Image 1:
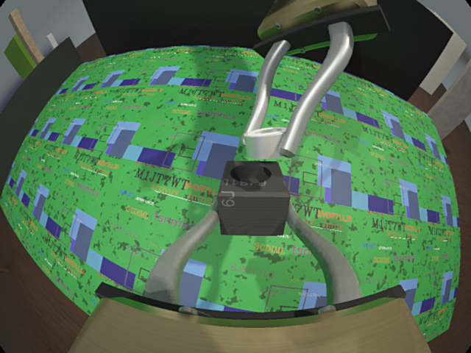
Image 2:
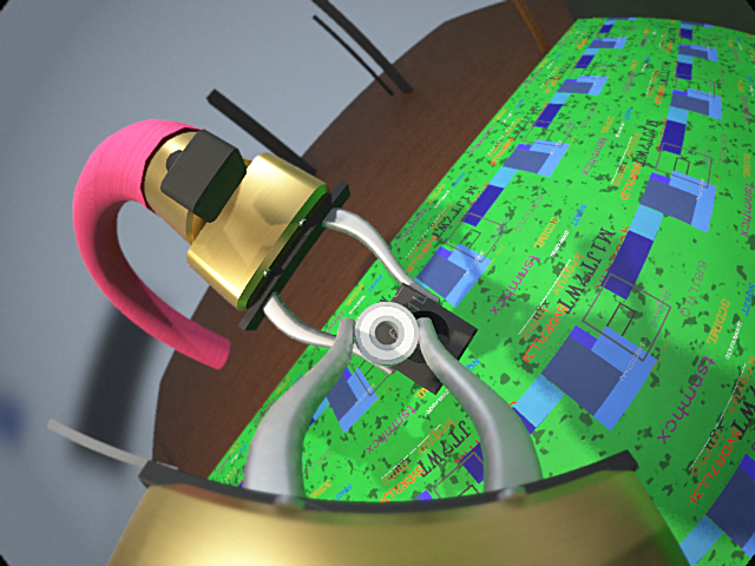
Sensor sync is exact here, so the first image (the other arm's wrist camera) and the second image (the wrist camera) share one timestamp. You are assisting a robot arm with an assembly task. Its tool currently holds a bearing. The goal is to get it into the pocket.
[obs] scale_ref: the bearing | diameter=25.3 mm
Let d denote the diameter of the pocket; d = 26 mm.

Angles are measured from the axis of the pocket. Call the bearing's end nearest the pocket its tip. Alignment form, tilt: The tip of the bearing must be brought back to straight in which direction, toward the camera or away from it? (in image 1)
The tip must be brought back 5° away from the camera.
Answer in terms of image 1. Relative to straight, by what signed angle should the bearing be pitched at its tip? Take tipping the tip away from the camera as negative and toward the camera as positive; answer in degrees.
-5°
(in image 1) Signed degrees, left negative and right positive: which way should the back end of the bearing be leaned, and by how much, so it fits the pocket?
+11°
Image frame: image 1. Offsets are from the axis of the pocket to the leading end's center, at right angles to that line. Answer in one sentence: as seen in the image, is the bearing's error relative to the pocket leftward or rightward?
Its error is rightward.
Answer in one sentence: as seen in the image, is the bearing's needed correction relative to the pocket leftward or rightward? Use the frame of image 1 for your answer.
Its needed correction is leftward.
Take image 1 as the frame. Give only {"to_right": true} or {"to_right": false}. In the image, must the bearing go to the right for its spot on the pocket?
{"to_right": false}
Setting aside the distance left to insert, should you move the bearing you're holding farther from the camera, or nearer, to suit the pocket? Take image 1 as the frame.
Farther
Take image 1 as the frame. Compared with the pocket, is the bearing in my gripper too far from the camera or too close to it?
It's too close to the camera.
